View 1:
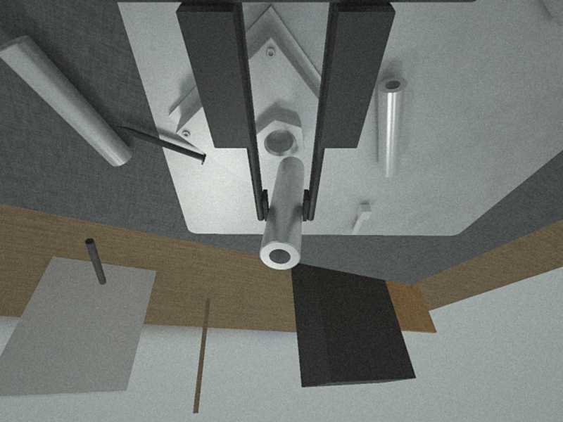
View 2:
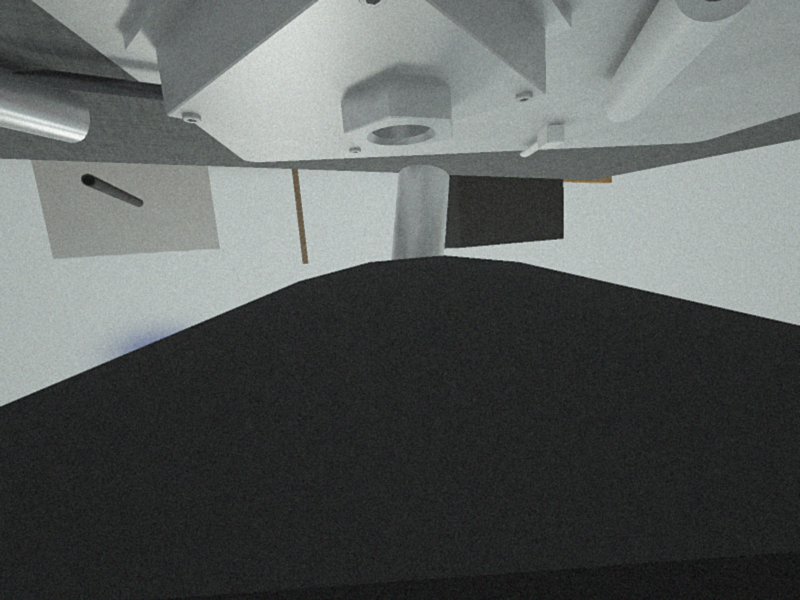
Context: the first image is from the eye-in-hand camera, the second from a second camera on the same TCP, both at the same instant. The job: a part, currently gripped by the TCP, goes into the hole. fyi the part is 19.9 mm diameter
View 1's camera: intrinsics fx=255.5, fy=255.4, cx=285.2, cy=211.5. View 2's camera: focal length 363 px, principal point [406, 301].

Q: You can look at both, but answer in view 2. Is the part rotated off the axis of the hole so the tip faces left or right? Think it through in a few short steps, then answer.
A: Tip at [423, 177]
30 mm back along its center line: [417, 252]
If it were straight, that would be at [428, 254]
The difference has a component of 10.7 px left
At about 2.55 px/mm, that's 10.7 / 2.55 = 4.2 mm
Its tail end leans asin(4.2 / 30) = 8° that way, so its tip points right
Final answer: right
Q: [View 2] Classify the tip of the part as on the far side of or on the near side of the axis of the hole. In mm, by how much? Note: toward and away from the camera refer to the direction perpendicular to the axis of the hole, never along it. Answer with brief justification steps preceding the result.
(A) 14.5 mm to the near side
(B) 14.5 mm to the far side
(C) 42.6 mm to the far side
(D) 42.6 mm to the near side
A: View 2: tip at [423, 177], hole at [401, 136]
View 1: tip at [291, 168], hole at [280, 143]
Let g be the gap along the axis, d the offset away from view 2's camera, and s the offset to the right in view 2
s ≈ 7.2 mm
In view 2 it looks 15.2 mm out along the axis: 0.96 g + 0.26 d - 0.01 s = 15.2
In view 1 it looks 19.0 mm out along the axis: 0.62 g + 0.79 d + 0.02 s = 19.0
Solving: g = 12.0 mm, d = 14.5 mm
Final answer: B
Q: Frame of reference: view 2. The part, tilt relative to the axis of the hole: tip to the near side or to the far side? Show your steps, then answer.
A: If it were straight, the part would be seen about 80° from end-on
It's seen about 65° from end-on
Its tail end leans 80 - 65 = 15° to the near side, so its tip points to the far side
Final answer: far side
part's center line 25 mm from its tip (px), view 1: [289, 185]
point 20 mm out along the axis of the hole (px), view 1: [281, 161]
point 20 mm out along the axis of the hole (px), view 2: [405, 195]
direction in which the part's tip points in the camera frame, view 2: [0.08, -0.99, 0.11]
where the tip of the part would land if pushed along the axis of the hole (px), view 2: [421, 145]
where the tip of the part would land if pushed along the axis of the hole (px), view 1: [290, 158]
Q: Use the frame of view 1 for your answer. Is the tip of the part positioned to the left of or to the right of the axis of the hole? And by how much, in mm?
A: 6.5 mm right
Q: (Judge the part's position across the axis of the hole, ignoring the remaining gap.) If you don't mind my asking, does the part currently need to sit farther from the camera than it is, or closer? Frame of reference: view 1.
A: closer
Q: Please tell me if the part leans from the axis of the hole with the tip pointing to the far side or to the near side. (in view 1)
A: far side
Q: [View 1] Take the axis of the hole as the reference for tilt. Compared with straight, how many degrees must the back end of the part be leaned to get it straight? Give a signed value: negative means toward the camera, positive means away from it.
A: +16°
